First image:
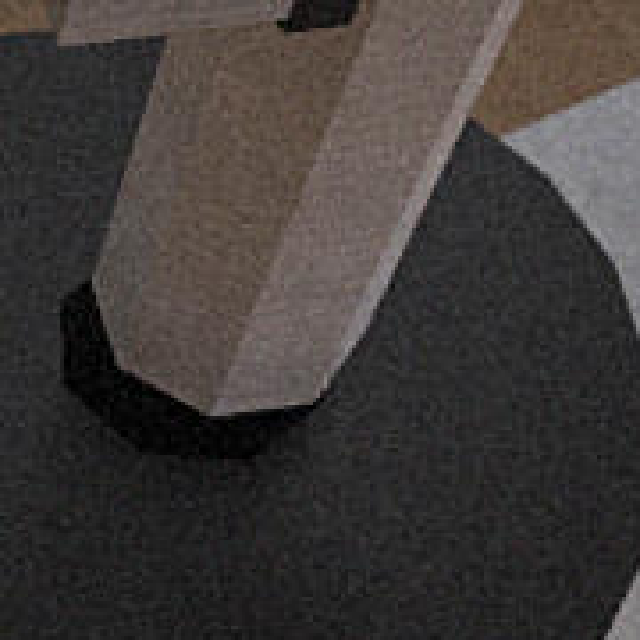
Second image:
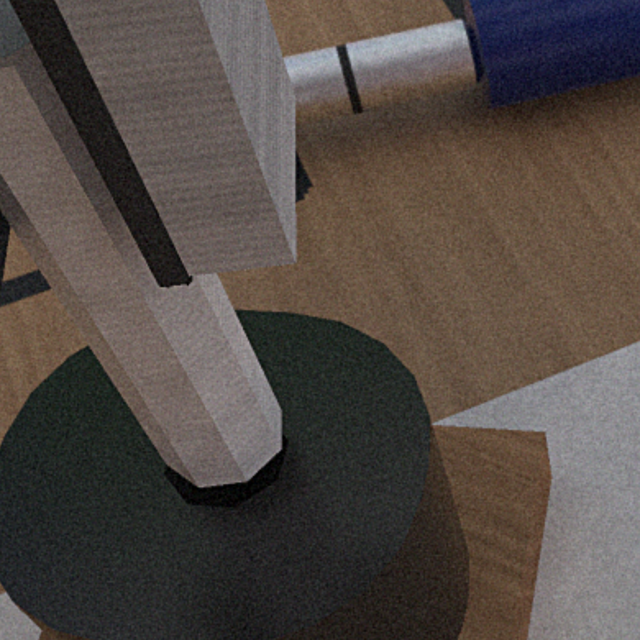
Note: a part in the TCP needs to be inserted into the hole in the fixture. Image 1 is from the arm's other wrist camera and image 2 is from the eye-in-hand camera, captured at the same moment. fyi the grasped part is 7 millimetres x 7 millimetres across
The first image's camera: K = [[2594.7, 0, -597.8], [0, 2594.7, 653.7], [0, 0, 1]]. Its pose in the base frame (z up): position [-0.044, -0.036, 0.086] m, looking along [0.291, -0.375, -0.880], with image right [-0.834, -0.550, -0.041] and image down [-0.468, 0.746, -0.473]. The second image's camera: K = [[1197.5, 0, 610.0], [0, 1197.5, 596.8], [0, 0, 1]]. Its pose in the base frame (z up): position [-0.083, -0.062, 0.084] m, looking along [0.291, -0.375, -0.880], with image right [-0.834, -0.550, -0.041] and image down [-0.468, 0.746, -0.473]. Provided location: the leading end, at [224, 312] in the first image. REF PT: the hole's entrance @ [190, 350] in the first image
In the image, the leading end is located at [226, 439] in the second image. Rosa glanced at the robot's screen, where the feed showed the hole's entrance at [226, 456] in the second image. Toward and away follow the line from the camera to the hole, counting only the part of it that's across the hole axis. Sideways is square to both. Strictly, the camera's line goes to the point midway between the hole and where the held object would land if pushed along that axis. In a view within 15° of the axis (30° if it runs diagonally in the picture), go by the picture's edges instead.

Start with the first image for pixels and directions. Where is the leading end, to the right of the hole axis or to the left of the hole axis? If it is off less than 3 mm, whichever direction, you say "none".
none
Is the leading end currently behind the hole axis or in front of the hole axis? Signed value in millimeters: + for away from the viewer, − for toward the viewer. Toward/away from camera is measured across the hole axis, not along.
0
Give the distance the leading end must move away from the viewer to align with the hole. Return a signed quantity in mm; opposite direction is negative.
0
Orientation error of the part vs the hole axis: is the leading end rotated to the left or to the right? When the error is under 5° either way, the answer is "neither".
neither
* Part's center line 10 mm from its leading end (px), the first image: [317, 76]
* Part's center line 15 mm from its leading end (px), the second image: [127, 264]
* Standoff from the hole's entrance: 2 mm
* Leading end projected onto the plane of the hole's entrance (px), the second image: [235, 456]
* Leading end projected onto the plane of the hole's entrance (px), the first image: [209, 349]
